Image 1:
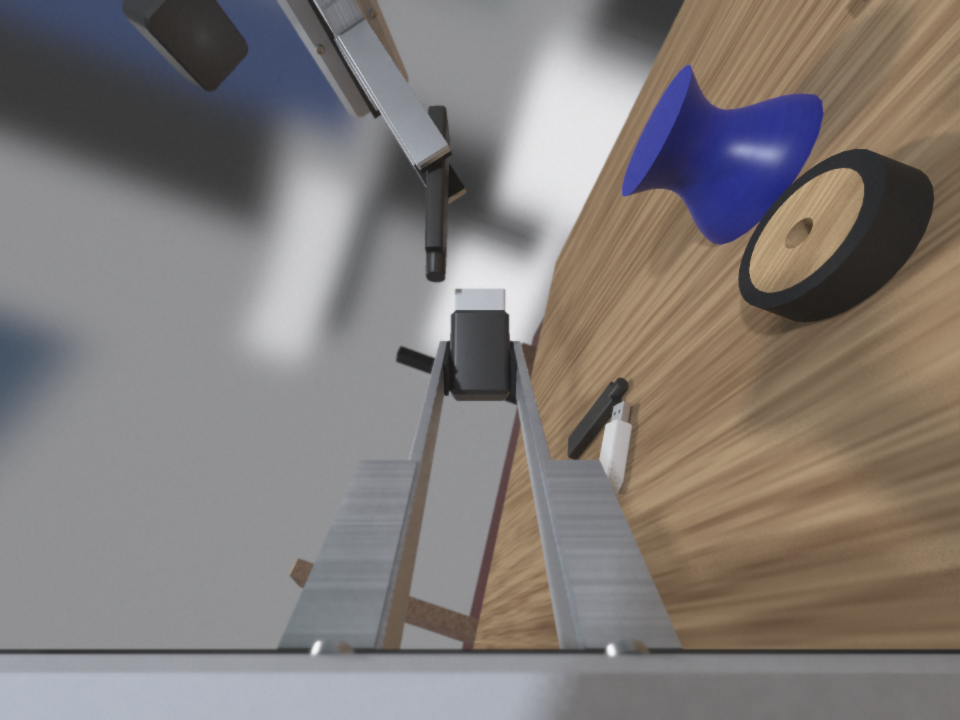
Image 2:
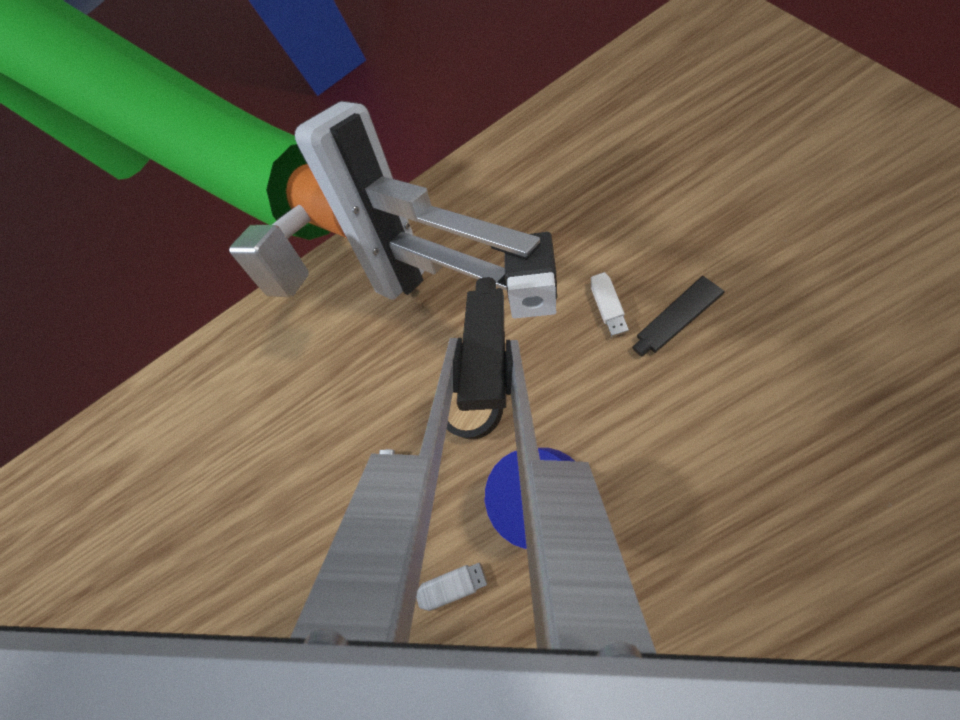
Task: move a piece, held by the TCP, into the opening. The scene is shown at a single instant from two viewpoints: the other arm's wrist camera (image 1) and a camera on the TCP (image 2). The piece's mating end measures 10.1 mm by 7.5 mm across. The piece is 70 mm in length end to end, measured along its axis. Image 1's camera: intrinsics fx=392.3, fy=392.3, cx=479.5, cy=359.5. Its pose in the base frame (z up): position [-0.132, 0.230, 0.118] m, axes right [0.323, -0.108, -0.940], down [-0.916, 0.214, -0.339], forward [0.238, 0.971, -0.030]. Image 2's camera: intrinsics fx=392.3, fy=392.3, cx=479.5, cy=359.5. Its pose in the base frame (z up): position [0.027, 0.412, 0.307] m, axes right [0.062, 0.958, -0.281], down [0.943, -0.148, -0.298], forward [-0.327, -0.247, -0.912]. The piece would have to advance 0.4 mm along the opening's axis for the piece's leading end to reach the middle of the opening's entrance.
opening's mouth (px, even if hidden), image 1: [480, 298]
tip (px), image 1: [435, 277]
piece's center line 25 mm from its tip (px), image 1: [437, 219]
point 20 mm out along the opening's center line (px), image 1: [480, 257]
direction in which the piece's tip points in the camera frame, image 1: [0.00, 0.98, -0.21]
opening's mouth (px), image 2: [532, 302]
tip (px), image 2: [485, 282]
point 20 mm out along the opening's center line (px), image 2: [534, 331]
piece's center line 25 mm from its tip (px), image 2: [484, 320]
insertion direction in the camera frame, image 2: [0.03, -0.80, 0.60]
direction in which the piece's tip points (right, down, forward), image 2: [0.03, -0.80, 0.60]
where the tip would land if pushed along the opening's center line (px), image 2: [486, 282]
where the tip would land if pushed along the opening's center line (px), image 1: [435, 278]

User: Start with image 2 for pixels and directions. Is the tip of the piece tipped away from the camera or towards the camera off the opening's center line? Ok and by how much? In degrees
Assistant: 0°

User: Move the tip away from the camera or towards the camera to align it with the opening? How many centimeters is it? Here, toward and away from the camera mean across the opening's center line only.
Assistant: 1.5 cm away

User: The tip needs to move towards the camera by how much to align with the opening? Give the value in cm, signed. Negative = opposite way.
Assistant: -1.5

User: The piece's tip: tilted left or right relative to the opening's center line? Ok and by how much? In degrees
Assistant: 0°

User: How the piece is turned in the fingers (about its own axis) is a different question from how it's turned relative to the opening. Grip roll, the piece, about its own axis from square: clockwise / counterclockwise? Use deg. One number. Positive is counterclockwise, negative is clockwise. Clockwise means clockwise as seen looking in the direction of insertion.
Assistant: 10

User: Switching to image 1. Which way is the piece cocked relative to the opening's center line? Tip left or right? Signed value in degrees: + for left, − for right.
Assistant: 0
